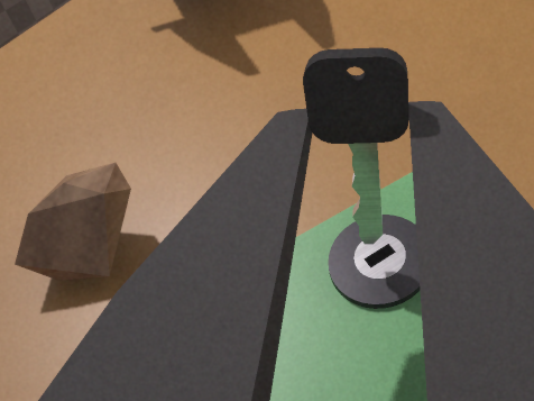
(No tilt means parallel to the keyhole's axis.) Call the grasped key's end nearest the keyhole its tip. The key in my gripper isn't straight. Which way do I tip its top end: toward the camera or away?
Toward the camera.
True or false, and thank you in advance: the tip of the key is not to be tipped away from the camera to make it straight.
False
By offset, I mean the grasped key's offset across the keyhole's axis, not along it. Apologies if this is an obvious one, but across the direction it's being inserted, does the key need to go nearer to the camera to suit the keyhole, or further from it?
further
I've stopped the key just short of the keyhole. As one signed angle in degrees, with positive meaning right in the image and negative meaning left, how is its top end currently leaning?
3°
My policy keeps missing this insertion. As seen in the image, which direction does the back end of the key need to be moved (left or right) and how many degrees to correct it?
Left, 3 degrees
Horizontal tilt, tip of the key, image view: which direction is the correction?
Right
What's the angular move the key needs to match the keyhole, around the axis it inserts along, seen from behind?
34 degrees counterclockwise
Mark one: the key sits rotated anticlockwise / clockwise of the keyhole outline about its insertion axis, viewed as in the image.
clockwise
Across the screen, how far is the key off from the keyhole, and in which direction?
2.1 mm to the left
